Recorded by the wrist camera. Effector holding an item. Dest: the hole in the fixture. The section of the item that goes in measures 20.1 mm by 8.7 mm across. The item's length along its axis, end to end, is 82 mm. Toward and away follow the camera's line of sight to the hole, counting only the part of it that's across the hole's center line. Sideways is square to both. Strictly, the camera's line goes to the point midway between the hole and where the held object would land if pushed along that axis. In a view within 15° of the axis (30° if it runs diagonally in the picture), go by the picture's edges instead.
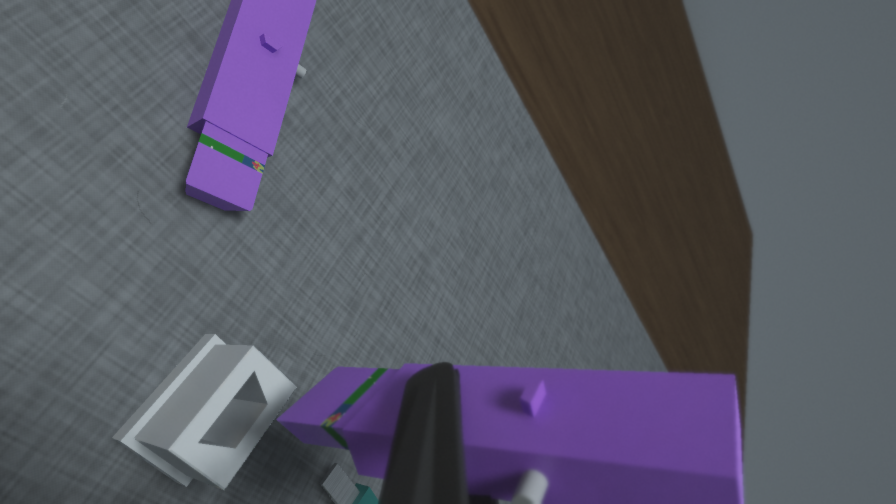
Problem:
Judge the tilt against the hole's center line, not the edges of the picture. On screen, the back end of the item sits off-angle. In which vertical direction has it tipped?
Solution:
Up
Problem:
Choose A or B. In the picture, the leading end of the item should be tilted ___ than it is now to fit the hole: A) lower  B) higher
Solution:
B
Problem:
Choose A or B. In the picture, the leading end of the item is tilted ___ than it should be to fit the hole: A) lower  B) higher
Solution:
A
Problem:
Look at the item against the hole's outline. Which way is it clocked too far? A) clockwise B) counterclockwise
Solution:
A
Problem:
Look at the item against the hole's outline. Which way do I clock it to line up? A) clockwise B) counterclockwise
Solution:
B
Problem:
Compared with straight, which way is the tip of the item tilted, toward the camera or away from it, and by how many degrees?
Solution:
Toward the camera, 9°
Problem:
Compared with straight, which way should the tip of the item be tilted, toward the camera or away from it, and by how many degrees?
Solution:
Away from the camera, 9°
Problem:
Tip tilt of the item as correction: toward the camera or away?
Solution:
As correction, the tip should be tilted 9° away from the camera.
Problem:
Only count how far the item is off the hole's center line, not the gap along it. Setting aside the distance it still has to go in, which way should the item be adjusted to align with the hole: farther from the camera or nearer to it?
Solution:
Nearer
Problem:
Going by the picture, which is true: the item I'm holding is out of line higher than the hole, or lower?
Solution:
higher
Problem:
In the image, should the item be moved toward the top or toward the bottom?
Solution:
Bottom
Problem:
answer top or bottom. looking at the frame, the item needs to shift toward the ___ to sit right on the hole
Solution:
bottom
